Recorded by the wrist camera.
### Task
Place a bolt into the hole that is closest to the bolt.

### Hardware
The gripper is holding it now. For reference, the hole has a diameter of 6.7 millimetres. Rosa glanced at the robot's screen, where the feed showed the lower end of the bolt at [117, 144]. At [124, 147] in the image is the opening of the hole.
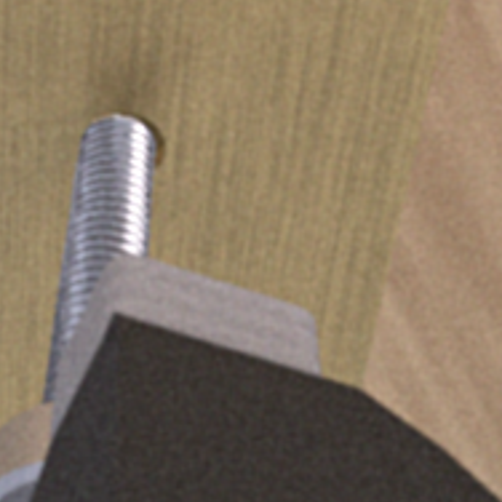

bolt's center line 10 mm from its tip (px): [108, 226]
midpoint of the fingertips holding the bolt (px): [116, 466]
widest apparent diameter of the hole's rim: 82 px
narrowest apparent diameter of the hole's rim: 67 px
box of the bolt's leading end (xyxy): [80, 114, 154, 173]
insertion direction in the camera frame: [0.01, -0.53, 0.85]
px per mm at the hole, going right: 12.3
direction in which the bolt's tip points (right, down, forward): [0.02, -0.55, 0.83]
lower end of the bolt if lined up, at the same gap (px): [122, 170]
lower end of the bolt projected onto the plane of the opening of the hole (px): [119, 121]
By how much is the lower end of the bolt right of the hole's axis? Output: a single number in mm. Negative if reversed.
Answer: -0.6
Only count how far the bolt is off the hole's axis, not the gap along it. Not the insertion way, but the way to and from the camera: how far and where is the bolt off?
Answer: 2.5 mm too close to the camera
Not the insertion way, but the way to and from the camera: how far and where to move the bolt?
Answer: 2.5 mm farther from the camera
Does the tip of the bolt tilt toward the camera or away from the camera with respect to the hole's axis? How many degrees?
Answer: 1° toward
